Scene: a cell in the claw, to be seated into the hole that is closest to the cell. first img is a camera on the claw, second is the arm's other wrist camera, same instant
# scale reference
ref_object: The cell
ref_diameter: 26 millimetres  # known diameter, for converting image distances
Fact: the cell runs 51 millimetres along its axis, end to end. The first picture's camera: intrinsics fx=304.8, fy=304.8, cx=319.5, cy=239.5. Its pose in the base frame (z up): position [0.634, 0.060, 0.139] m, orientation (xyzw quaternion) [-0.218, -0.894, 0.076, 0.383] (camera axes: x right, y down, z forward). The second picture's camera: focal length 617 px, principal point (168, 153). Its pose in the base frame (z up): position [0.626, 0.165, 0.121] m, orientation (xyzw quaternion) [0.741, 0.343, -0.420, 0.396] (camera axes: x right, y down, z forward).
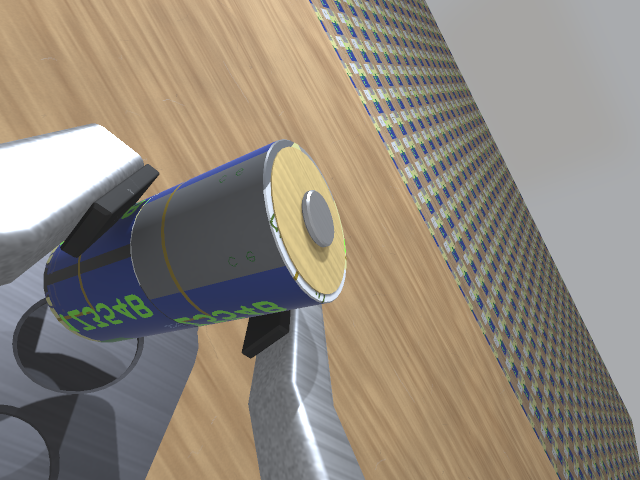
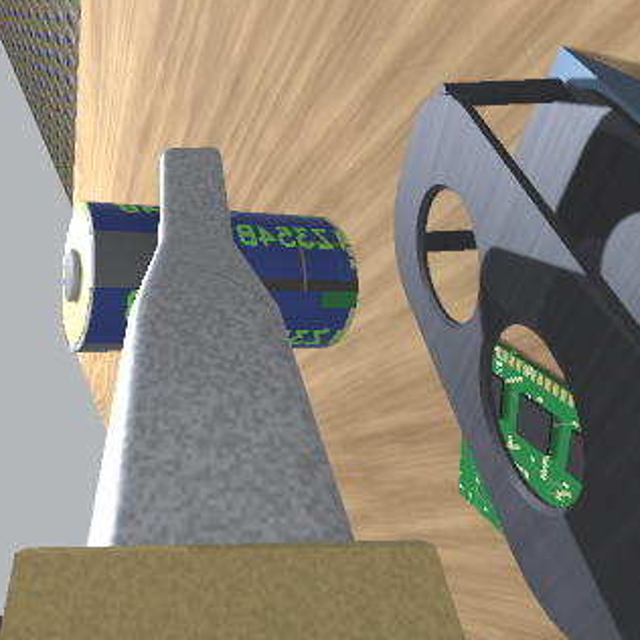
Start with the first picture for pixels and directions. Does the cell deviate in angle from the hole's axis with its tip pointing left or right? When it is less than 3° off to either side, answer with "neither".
Left

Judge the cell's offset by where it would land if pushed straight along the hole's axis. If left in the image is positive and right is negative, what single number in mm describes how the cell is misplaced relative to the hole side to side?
+4 mm

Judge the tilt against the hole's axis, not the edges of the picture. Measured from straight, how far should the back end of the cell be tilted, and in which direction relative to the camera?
11°, away from the camera

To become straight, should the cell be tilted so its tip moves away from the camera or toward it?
It should be tilted so its tip moves toward the camera.

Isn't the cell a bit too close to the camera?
Yes

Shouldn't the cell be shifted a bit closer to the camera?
No
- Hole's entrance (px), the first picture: (87, 336)
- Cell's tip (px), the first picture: (115, 281)
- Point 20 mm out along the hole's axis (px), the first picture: (126, 297)
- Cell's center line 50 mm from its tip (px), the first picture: (315, 219)
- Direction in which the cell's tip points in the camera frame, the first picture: [-0.89, 0.24, 0.39]
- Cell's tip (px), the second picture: (319, 281)
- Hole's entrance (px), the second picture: (444, 255)
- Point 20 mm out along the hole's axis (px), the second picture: (343, 259)
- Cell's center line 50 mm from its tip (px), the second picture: (75, 274)
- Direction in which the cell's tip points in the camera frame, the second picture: [0.94, 0.09, 0.33]
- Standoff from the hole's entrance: 25 mm
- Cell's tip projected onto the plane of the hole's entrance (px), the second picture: (442, 275)
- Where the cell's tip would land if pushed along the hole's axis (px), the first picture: (66, 333)

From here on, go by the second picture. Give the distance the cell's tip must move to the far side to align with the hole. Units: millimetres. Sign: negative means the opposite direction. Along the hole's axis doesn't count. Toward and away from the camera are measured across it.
-2

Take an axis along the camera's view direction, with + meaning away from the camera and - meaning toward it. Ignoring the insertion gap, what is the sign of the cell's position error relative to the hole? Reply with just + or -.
+
